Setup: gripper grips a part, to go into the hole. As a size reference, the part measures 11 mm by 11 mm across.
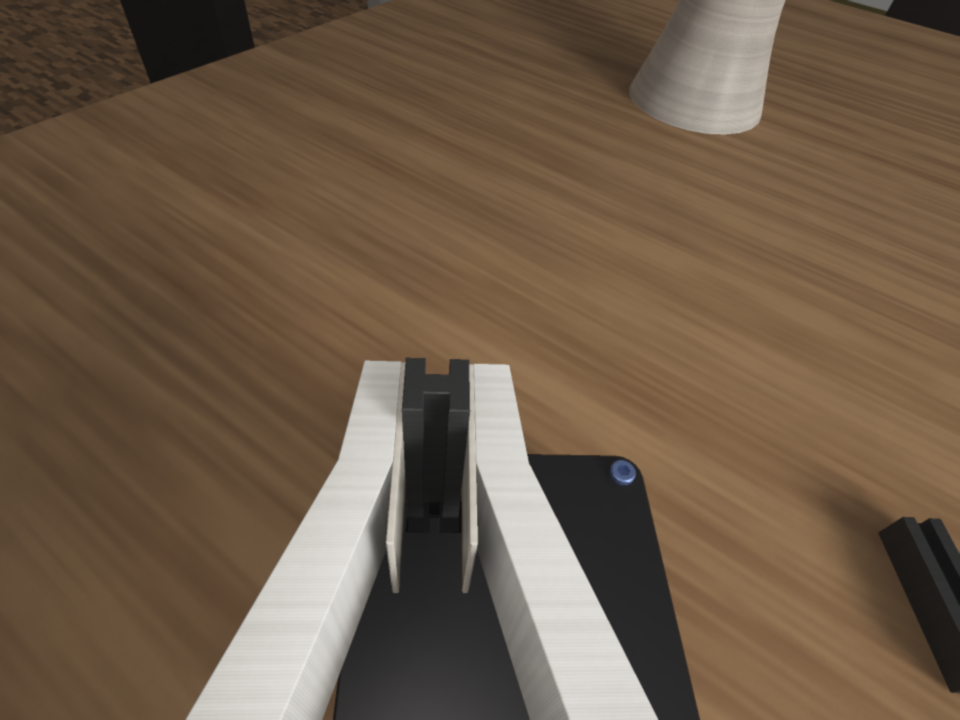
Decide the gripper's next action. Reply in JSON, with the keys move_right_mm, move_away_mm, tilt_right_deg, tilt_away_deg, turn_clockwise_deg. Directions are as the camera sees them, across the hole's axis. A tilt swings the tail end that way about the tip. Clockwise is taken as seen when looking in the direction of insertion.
{"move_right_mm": 0.3, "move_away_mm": 0.1, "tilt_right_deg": 0, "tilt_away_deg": 0, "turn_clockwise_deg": 0}
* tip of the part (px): (433, 494)
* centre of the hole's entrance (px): (434, 504)
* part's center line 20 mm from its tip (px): (435, 447)
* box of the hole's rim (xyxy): [405, 480, 461, 531]
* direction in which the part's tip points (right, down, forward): [-0.08, 0.64, 0.76]
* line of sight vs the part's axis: 26.3°
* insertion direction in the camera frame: [-0.08, 0.64, 0.77]
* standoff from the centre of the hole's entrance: 6 mm
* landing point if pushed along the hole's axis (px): (433, 505)
